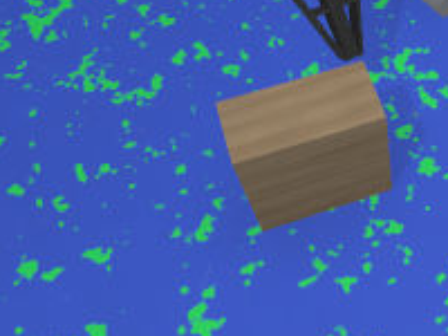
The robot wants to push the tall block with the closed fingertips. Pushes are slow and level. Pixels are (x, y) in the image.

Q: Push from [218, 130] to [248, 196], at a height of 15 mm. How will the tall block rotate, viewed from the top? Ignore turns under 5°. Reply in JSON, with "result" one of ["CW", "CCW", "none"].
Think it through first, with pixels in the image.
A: In the image, it goes mostly down.
The center of mass is at [310, 149]. Projected to the push's height, it's at [315, 168].
The push's line passes left of the center of mass.
Pushing down, left of the center of mass, turns it counterclockwise.
Answer: {"result": "CCW"}
